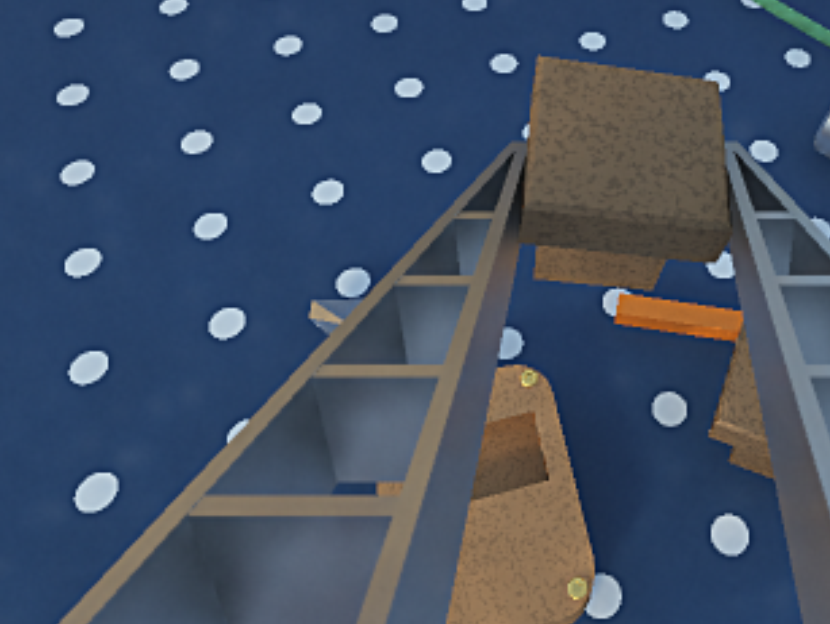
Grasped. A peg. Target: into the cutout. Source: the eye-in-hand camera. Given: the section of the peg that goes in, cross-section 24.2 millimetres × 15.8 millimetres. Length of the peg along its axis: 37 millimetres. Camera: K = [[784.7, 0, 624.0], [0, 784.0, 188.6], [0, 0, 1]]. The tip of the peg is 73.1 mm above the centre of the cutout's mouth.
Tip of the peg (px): [594, 251]
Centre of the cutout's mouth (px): [490, 458]
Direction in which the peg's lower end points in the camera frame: [-0.20, 0.59, 0.78]
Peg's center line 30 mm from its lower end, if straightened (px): [600, 163]
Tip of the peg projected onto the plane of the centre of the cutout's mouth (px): [585, 385]
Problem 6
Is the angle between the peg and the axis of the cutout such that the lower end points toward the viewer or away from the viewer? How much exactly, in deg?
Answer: 0°
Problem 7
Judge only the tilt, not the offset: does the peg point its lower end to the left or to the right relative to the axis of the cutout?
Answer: Left
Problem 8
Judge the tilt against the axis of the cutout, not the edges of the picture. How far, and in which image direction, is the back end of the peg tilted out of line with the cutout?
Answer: 8° to the right
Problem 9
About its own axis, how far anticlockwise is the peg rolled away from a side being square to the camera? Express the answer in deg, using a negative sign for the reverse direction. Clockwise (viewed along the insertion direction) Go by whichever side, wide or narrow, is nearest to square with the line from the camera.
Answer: +14
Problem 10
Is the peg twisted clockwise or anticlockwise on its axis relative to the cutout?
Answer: Clockwise
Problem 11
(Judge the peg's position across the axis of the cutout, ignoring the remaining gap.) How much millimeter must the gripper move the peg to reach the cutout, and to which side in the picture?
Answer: 26.7 mm to the left
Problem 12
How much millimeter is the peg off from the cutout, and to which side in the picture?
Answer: 26.7 mm to the right
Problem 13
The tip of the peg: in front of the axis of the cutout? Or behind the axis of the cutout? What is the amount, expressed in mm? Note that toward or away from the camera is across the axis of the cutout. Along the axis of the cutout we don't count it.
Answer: Behind, 17.6 mm
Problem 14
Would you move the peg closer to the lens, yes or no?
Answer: Yes
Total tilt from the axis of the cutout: 8°
